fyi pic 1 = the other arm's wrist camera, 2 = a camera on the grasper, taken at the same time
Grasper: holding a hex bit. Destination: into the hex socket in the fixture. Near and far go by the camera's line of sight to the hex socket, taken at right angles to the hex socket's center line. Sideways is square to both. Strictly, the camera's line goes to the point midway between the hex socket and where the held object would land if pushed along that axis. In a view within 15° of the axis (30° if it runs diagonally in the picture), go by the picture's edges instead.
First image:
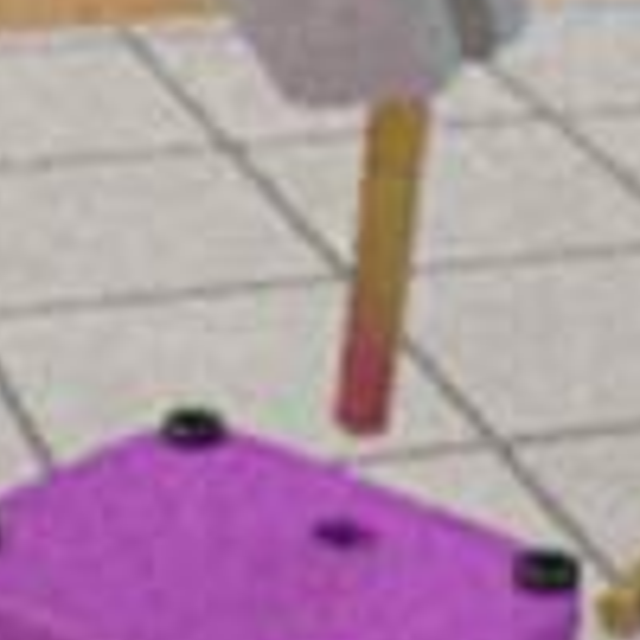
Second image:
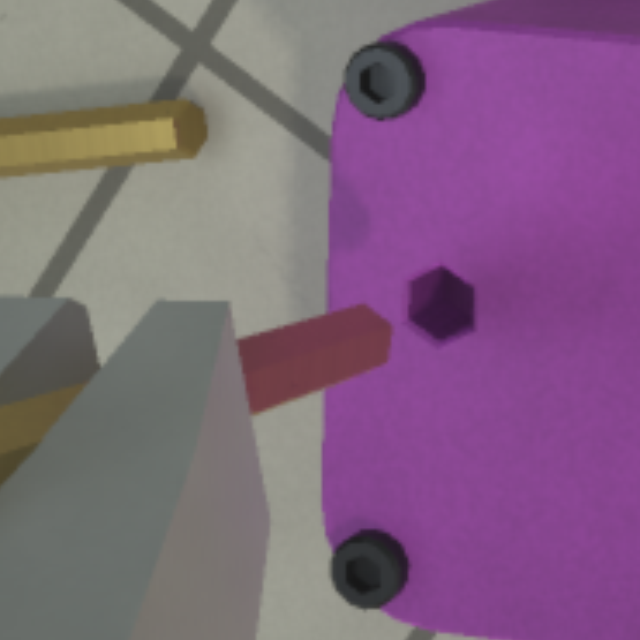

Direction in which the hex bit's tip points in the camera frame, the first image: [0.03, 0.76, 0.64]
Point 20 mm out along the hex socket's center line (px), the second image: (317, 377)
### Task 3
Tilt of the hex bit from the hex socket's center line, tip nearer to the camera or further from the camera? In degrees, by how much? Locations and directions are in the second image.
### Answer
Further, 12°
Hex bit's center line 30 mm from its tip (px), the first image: (395, 147)
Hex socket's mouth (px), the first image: (347, 531)
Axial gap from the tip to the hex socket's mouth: 10.4 mm
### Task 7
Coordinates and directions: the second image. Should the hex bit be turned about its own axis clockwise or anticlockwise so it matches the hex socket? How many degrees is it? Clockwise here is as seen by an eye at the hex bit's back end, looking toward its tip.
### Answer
Anticlockwise, 2°
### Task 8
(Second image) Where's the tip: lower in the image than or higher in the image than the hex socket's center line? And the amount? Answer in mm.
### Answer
Higher, 0.8 mm
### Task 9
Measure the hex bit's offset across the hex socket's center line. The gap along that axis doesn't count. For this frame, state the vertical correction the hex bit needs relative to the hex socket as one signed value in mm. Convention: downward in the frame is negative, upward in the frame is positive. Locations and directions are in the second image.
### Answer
-0.8 mm
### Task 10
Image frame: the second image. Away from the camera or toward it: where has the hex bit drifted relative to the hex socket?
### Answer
Away from it
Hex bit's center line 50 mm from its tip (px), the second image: (40, 446)
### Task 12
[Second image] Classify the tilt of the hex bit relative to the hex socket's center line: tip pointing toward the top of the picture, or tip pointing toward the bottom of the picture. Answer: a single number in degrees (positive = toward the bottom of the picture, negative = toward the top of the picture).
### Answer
4
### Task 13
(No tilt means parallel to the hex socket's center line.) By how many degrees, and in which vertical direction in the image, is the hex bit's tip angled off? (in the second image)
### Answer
4° down
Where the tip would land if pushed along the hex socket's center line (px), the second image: (420, 304)
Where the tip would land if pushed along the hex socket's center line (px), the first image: (357, 525)
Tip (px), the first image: (362, 423)
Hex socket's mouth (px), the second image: (438, 304)
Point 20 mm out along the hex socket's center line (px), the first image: (355, 332)
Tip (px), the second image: (360, 339)
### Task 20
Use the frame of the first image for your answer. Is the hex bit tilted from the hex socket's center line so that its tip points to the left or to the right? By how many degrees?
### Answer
Left, 4°
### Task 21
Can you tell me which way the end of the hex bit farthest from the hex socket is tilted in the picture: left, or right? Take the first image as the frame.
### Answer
Right
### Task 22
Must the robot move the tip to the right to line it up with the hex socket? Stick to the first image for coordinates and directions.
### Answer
No
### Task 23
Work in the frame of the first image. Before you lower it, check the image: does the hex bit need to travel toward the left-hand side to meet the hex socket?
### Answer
Yes
